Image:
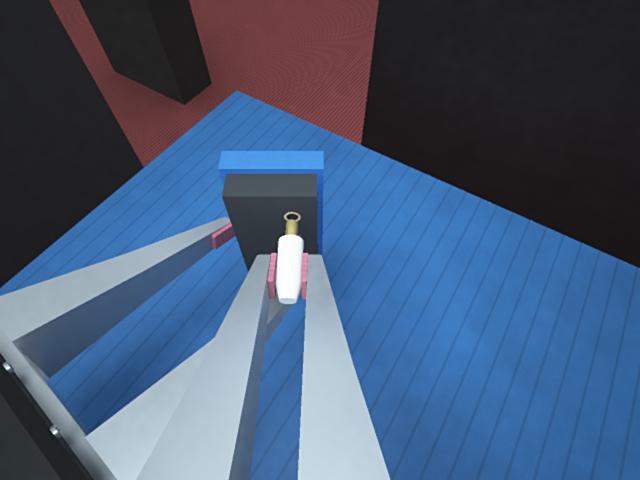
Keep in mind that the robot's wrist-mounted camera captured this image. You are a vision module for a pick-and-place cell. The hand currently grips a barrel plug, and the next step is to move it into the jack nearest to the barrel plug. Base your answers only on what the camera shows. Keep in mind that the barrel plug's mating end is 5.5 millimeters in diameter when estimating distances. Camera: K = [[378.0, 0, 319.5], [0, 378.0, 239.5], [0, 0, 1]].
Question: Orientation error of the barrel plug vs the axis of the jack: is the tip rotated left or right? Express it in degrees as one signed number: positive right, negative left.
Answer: 0
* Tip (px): (292, 221)
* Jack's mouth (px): (292, 217)
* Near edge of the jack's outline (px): (292, 213)
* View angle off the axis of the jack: 54°
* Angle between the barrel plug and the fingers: 19°
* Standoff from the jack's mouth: 3 mm
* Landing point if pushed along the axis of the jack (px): (292, 216)
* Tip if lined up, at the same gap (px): (292, 221)
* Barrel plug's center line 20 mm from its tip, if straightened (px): (290, 259)
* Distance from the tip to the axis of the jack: 0 mm
